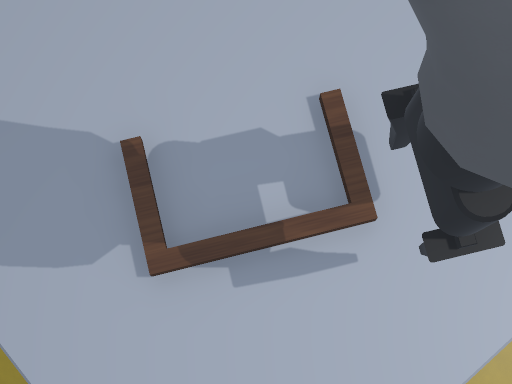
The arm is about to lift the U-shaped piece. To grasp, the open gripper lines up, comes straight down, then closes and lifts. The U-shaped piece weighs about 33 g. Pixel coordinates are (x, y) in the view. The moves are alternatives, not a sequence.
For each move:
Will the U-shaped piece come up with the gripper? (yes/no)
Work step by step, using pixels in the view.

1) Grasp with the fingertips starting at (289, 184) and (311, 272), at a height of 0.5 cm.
Way in: clear.
The fingers overlap it by 0.7 cm from their tips.
Width at the pads: 1.4 cm
Once gripped, the pads press on it head-on.
Weight: about 33 g
Center of mass: (253, 203), 3.6 cm horizontally from the middle of where it's gripped
The pads can hold that.
Answer: yes

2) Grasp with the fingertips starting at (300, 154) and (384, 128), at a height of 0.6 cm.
Way in: clear.
The fingers overlap it by 0.6 cm from their tips.
Width at the pads: 1.4 cm
Once gripped, the pads press on it head-on.
Weight: about 33 g
Center of mass: (253, 203), 7.7 cm horizontally from the middle of where it's gripped
The pads can hold that.
Answer: yes

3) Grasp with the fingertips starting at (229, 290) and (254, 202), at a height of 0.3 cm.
Way in: clear.
The fingers overlap it by 0.9 cm from their tips.
They meet a corner or a slope.
That's too steep for friction to hold.
Answer: no

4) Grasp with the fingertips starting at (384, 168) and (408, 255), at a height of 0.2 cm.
Way in: clear.
Between the pads: nothing. They close 1.1 cm to the side of it.
Answer: no

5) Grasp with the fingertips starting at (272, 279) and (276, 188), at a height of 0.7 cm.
Way in: clear.
The fingers overlap it by 0.5 cm from their tips.
They meet a corner or a slope.
That's too steep for friction to hold.
Answer: no
